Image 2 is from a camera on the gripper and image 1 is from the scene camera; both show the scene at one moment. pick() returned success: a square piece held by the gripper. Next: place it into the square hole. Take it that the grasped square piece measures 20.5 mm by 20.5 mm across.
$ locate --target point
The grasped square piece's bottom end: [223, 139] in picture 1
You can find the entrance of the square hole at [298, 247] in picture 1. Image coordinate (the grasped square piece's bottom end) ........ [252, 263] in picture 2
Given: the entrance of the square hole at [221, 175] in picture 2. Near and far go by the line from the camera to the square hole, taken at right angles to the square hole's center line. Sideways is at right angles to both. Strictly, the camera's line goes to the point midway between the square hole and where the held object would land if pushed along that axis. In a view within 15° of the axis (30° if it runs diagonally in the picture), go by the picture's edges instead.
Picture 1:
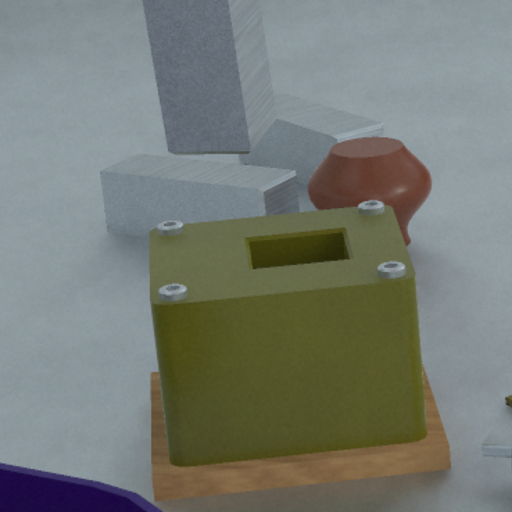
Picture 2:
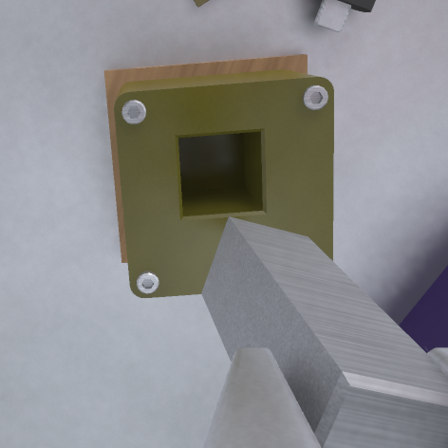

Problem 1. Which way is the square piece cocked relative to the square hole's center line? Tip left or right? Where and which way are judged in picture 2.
Left
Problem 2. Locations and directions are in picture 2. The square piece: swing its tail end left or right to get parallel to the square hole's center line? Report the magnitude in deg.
4° left
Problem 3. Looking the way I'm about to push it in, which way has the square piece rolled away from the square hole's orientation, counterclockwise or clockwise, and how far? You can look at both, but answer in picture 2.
Clockwise, 21°.
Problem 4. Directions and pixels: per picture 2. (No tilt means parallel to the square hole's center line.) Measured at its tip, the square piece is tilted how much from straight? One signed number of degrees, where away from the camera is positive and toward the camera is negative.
-5°
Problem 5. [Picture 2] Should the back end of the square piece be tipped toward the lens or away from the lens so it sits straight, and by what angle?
Toward the lens, 5°
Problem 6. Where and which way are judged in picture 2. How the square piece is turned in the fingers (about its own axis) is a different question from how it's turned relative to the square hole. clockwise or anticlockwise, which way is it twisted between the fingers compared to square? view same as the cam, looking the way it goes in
clockwise
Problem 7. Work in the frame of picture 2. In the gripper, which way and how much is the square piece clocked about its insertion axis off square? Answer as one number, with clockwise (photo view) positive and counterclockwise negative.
17°
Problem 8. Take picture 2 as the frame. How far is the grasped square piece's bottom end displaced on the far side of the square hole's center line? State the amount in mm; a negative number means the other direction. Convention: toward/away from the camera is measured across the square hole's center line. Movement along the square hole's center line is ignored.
14.9
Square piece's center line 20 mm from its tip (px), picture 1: [211, 59]
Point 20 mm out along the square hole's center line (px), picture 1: [290, 168]
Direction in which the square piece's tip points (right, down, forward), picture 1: [0.11, 0.88, 0.47]
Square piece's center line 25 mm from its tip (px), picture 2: [288, 314]
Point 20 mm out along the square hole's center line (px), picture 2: [232, 193]
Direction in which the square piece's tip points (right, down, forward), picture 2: [-0.10, -0.29, 0.95]
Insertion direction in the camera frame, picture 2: [0.00, -0.25, 0.97]
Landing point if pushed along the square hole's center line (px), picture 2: [233, 225]
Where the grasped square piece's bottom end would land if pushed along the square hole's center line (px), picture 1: [236, 257]
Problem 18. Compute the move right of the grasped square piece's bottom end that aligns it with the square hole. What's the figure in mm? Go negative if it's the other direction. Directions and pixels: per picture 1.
15.2
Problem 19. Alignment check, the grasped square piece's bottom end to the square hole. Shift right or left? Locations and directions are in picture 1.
Right
